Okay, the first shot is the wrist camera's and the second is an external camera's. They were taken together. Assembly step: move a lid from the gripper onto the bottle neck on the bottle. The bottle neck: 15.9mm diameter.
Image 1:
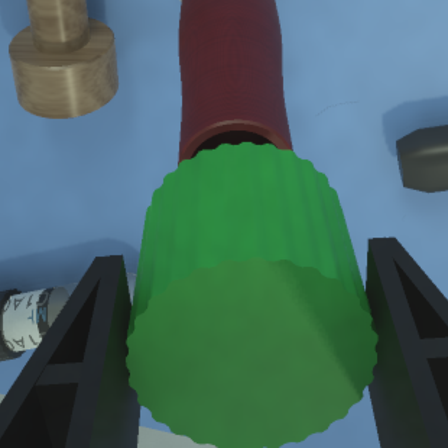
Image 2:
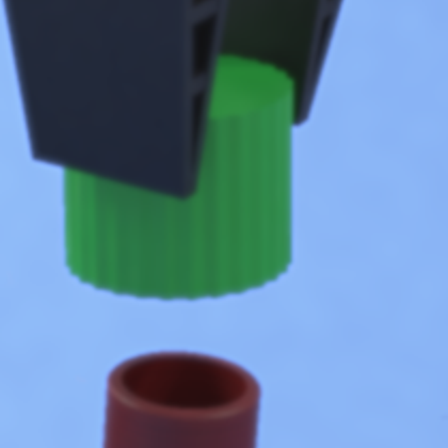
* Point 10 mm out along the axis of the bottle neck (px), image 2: (190, 292)
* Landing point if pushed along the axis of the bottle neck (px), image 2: (170, 375)
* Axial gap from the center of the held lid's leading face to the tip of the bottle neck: 12.9 mm
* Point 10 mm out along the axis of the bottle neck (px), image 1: (239, 223)
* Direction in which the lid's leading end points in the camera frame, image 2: [0.03, 0.95, 0.32]
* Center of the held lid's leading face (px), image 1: (244, 228)
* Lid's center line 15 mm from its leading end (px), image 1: (250, 330)
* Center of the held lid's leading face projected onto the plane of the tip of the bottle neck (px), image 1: (240, 158)
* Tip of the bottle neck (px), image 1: (236, 170)
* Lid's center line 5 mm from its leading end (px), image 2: (177, 213)
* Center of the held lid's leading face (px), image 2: (178, 259)
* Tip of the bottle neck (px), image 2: (184, 382)

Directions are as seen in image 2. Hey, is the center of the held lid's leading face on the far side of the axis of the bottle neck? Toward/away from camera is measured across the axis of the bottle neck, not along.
Yes

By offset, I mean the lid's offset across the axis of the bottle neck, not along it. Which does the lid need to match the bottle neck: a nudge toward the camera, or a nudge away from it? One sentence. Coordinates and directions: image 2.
It needs a nudge toward the camera.

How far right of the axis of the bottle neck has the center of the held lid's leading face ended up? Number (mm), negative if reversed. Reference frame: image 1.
+0.6
